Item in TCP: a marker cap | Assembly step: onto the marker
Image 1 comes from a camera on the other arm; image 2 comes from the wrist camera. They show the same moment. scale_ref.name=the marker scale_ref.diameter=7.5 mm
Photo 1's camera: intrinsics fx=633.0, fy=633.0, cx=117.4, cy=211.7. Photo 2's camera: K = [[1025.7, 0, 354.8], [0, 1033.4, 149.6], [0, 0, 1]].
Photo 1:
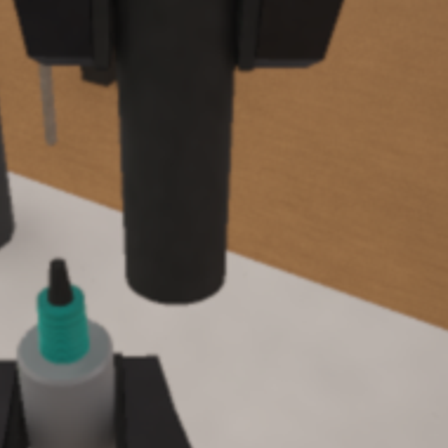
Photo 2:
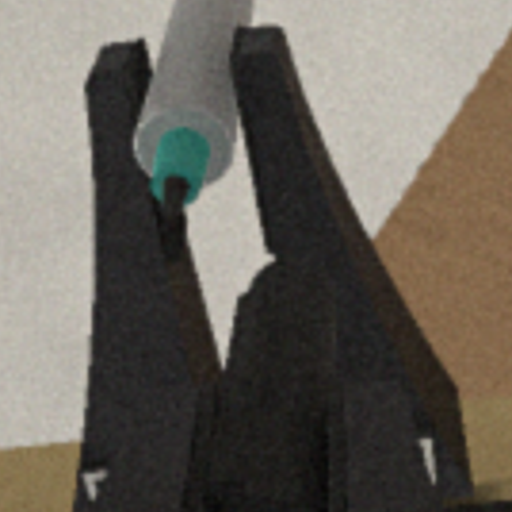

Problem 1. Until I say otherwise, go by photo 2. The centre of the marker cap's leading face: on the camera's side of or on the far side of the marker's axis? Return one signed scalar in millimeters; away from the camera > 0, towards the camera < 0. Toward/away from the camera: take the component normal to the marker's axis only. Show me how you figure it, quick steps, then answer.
Photo 2: leading end at [292, 294], marker at [170, 212]
Photo 1: leading end at [175, 277], marker at [57, 263]
Let g be the gap along the axis, d the offset away from photo 2's camera, and s the offset to the right in photo 2
s ≈ 16.8 mm
In photo 2 it looks 7.2 mm out along the axis: 0.59 g + 0.8 d - 0.09 s = 7.2
In photo 1 it looks -2.9 mm out along the axis: 0.79 g - 0.57 d - 0.22 s = -2.9
Solving: g = 5.8 mm, d = 6.6 mm
So: 6.6
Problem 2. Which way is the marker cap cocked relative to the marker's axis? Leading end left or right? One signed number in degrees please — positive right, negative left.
3
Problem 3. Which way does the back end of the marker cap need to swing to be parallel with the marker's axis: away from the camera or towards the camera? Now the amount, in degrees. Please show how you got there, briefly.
If it were straight, the marker cap would be seen about 40° from end-on
It's seen about 35° from end-on
Its back end leans 40 - 35 = 5° towards the camera, so its leading end points away from the camera
So: 5 degrees away
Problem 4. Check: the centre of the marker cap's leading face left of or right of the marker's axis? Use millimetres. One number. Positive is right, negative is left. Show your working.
Leading end at [292, 294], marker at [170, 212]
Gap along the axis ≈ 5.8 mm
Pushed straight on, it lands at [293, 266]
Its miss has a component of 128.4 px right
Scale that way ≈ 7.63 px/mm
Offset = 128.4 / 7.63 = 16.8 mm
So: 16.8
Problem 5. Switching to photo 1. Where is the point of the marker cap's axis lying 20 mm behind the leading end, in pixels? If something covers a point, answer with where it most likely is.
[175, 110]
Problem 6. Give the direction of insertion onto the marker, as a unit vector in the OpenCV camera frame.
[0.02, 0.83, 0.55]
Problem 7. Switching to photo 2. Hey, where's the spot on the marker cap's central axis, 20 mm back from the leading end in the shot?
[282, 396]
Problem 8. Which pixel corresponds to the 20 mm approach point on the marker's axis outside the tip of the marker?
[148, 316]
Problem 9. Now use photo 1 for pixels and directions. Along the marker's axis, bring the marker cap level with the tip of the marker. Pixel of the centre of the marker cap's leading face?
[173, 315]
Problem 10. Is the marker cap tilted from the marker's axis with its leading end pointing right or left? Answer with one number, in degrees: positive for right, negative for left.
1
